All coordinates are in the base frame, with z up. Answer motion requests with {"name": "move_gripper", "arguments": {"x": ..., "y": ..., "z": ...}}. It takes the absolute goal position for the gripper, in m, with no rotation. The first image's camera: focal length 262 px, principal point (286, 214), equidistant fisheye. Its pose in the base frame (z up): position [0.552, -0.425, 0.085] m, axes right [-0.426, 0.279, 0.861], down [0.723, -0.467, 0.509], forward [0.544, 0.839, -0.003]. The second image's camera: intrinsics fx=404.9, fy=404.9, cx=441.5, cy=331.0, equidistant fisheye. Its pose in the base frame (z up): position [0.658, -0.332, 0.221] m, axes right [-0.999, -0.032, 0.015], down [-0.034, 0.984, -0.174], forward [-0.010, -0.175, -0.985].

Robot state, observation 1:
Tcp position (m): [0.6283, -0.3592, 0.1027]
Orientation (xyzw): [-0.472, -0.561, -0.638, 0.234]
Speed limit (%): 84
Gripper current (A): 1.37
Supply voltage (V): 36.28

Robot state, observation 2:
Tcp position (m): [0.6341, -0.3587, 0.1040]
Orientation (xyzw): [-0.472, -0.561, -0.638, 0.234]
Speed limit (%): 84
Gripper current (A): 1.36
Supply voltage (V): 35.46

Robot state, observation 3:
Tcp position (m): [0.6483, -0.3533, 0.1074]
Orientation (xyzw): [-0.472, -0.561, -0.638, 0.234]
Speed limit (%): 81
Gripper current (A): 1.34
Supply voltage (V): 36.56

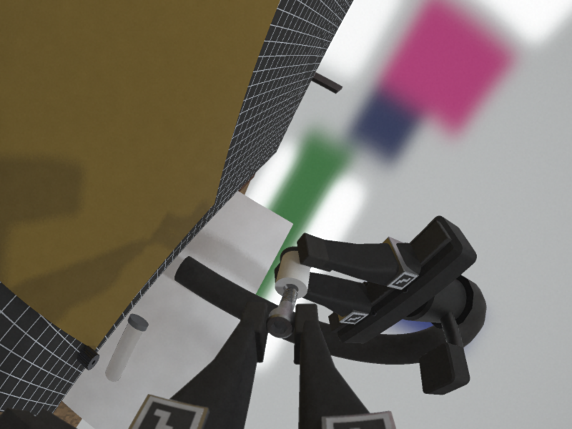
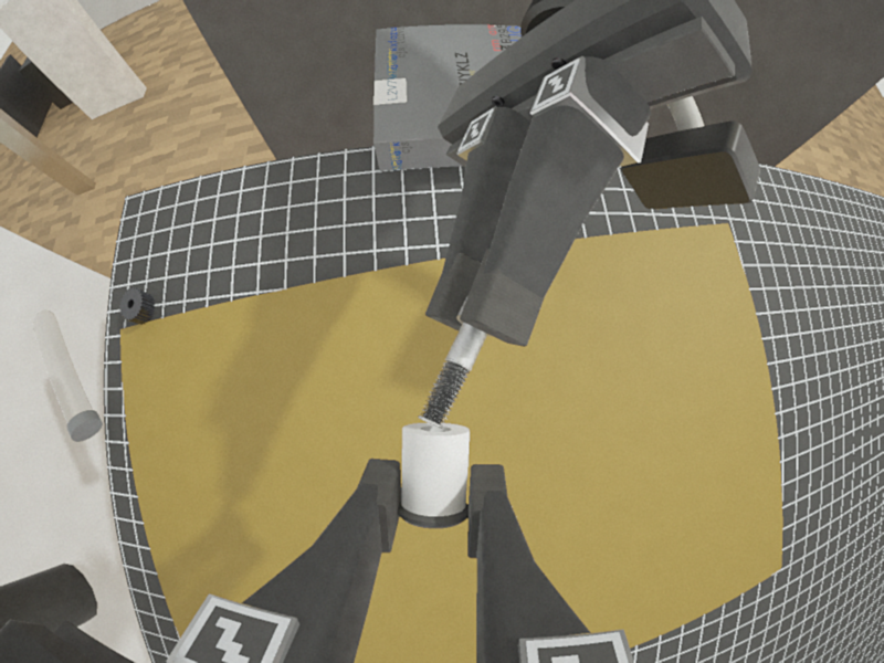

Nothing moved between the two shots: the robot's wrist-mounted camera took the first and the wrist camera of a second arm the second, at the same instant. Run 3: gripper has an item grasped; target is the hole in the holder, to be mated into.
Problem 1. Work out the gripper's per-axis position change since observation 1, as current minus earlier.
[0.0200, 0.0059, 0.0047]

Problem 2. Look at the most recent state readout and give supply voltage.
36.56 V
